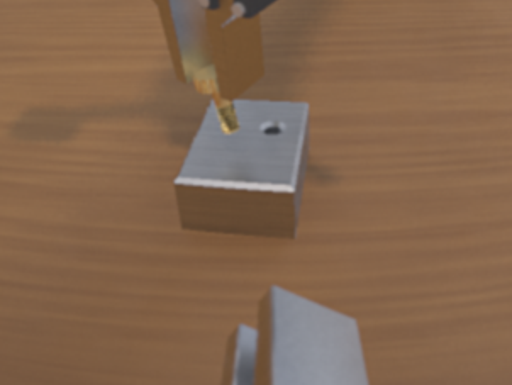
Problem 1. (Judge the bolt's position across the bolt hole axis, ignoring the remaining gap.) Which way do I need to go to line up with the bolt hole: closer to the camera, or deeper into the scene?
Deeper into the scene.
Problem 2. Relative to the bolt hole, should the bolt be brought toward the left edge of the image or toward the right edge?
It should be brought toward the right edge.
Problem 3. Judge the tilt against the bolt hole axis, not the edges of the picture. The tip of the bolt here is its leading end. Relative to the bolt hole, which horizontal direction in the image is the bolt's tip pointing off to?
Right
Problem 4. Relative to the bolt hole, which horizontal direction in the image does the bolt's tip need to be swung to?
Left
